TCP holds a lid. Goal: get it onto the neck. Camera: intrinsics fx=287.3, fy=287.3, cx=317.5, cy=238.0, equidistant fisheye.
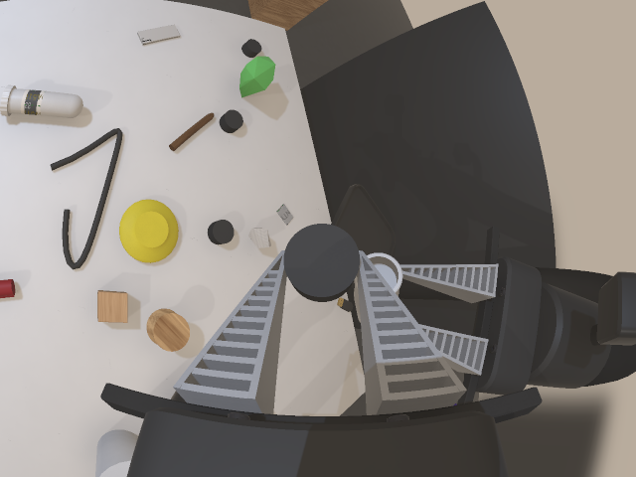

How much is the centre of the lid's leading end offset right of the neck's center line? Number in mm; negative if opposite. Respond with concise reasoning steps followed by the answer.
Leading end at (322, 268), neck at (378, 275)
Gap along the axis ≈ 14.4 mm
Pushed straight on, it lands at (326, 278)
Its miss has a component of 51.6 px left
Scale that way ≈ 2.16 px/mm
Offset = 51.6 / 2.16 = 23.9 mm
So: -23.9

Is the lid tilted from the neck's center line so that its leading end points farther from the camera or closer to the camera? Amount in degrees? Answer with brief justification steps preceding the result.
Leading end at (322, 268)
10 mm back along its center line: (321, 262)
If it were straight, that would be at (318, 260)
The difference has a component of 2.8 px closer to the camera
At about 2.4 px/mm, that's 2.8 / 2.4 = 1.2 mm
Its rear end leans asin(1.2 / 10) = 7° that way, so its leading end points farther from the camera
So: 7 degrees farther

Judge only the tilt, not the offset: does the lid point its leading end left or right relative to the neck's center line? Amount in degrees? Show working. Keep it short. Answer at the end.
Leading end at (322, 268)
10 mm back along its center line: (321, 262)
If it were straight, that would be at (318, 260)
The difference has a component of 3.3 px right
At about 2.57 px/mm, that's 3.3 / 2.57 = 1.3 mm
Its rear end leans asin(1.3 / 10) = 7° that way, so its leading end points left
So: 7 degrees left

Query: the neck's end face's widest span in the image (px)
47

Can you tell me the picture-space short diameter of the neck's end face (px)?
45

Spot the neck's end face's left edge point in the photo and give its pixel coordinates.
(355, 279)

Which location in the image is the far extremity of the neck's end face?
(373, 253)

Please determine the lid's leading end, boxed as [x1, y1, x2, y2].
[288, 237, 355, 302]

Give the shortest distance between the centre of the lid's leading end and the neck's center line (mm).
24.0
